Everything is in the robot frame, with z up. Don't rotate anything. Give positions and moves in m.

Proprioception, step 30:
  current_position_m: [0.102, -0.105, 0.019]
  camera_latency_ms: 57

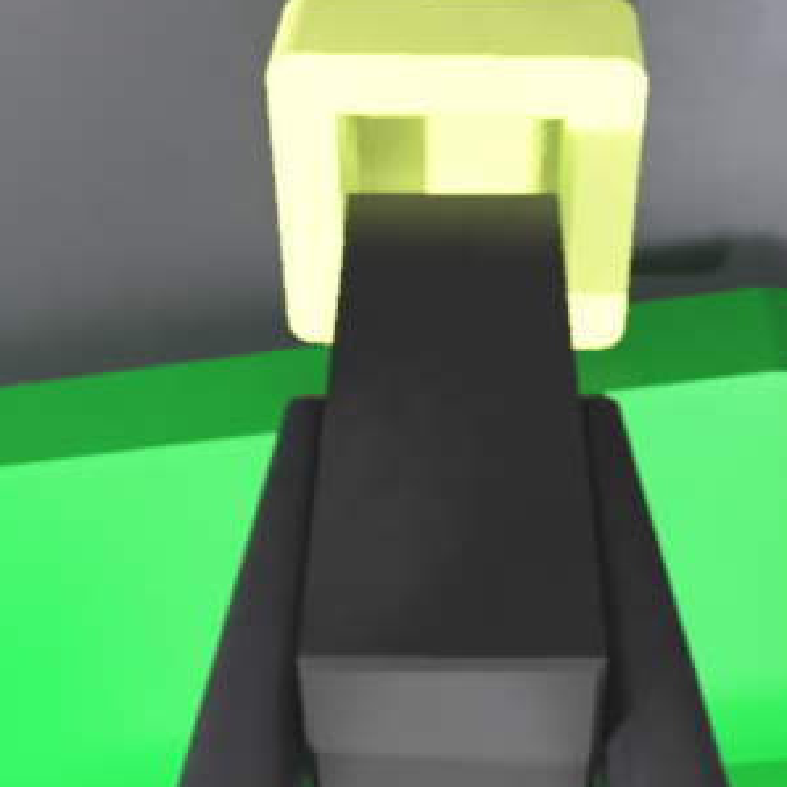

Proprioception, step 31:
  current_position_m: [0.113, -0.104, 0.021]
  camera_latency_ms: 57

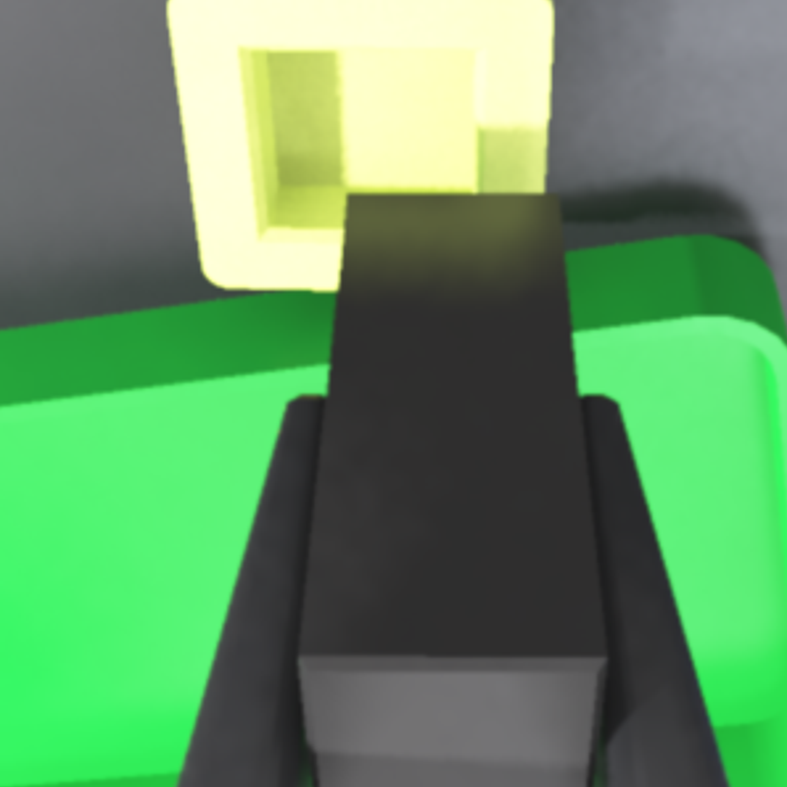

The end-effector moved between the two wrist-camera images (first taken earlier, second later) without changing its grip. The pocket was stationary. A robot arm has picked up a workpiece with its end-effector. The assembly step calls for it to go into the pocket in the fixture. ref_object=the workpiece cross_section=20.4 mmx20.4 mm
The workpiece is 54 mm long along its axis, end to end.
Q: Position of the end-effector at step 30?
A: [0.102, -0.105, 0.019]

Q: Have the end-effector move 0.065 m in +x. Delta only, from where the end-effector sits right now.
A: [0.065, 0.000, 0.000]
